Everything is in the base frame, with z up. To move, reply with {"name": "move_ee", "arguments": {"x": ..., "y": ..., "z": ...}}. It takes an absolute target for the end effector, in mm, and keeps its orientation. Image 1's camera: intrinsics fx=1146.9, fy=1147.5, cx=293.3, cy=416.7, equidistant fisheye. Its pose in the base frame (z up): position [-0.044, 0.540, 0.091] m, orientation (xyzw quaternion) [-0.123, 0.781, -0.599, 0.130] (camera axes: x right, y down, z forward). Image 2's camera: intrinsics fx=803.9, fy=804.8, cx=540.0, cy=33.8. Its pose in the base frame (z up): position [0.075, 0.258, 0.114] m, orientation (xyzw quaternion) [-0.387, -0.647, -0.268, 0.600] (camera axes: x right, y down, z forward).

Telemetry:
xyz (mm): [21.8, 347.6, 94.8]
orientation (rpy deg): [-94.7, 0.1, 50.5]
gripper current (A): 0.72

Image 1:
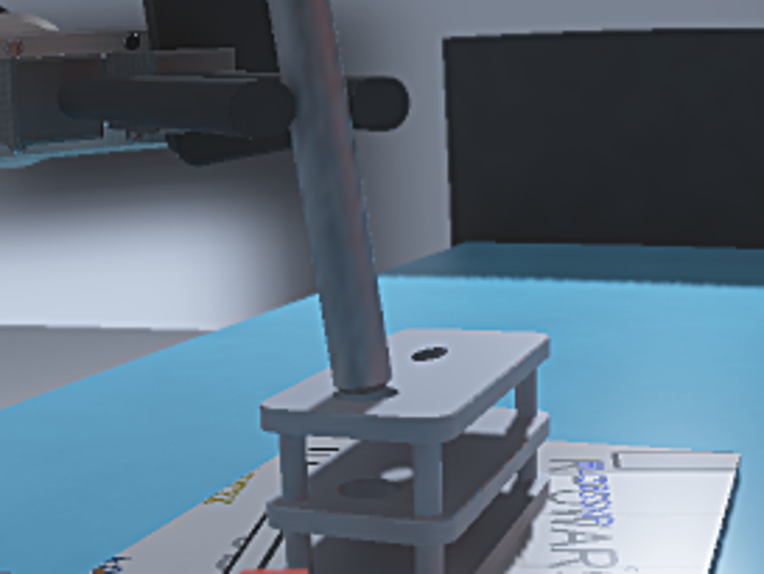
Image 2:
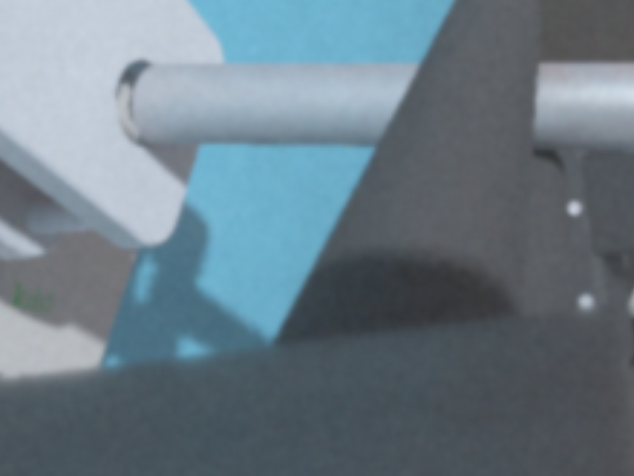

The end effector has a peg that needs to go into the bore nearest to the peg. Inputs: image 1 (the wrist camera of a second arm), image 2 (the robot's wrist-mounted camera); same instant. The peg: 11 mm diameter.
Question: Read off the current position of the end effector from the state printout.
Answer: [21.8, 347.6, 94.8]
